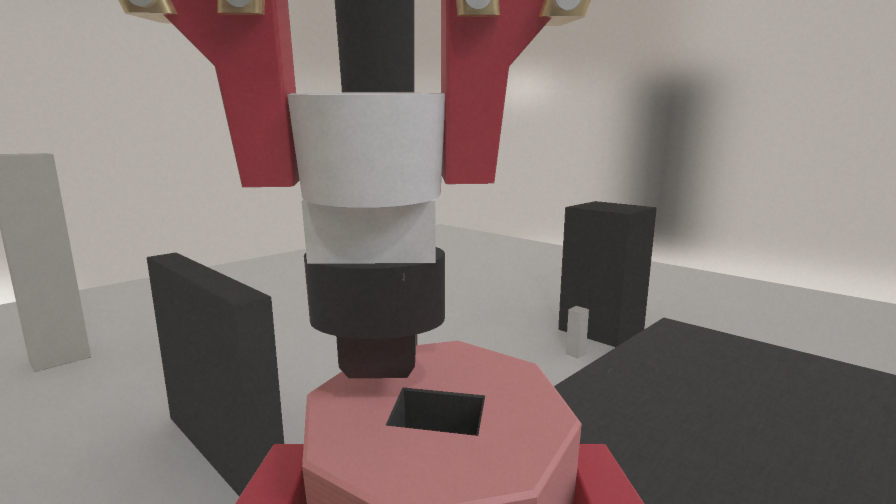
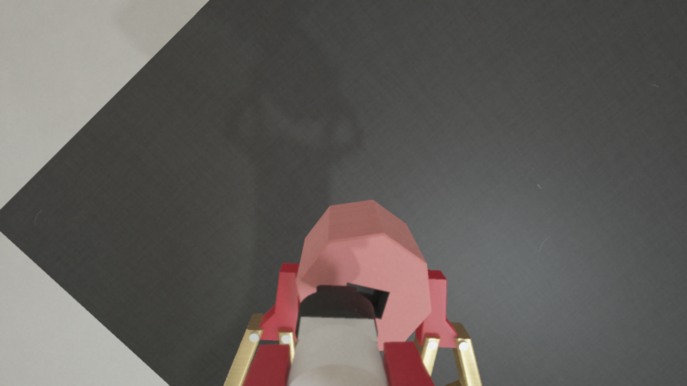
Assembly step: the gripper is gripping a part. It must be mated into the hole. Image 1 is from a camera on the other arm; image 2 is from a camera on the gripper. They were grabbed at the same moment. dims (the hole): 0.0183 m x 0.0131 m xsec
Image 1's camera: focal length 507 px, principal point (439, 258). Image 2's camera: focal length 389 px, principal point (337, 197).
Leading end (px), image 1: (379, 367)
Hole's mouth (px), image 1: (437, 409)
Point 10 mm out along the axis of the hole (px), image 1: (436, 369)
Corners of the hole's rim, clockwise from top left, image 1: (403, 388), (483, 396), (476, 434), (388, 424)
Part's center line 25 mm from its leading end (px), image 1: (375, 261)
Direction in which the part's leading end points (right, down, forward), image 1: [0.00, 0.95, 0.32]
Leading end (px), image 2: (335, 294)
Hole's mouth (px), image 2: (364, 301)
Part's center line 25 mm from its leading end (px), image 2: (336, 330)
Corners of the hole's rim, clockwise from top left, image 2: (347, 283), (388, 292), (380, 318), (340, 309)
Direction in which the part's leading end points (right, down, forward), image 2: [-0.01, -0.26, 0.97]
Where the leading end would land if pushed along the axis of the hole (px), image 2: (335, 286)
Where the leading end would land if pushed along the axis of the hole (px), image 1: (381, 393)
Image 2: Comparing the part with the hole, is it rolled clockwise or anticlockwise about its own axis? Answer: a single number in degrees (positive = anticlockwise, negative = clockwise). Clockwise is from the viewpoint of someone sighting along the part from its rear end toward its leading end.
11
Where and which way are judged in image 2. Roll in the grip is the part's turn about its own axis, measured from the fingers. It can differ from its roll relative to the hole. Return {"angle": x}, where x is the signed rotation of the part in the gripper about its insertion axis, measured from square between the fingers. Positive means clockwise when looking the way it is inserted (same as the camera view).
{"angle": 4}
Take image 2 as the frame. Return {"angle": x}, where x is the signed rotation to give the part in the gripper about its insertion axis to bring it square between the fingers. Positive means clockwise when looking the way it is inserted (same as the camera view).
{"angle": -4}
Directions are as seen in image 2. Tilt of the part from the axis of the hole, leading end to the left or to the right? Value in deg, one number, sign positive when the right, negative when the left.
-1
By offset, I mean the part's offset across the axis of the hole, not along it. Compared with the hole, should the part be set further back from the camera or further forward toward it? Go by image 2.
Further back
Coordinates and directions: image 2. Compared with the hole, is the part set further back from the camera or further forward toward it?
Further forward
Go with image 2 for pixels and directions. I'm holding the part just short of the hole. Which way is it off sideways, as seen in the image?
Left.
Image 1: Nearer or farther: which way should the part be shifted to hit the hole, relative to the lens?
Nearer
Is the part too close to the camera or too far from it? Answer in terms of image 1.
Too far
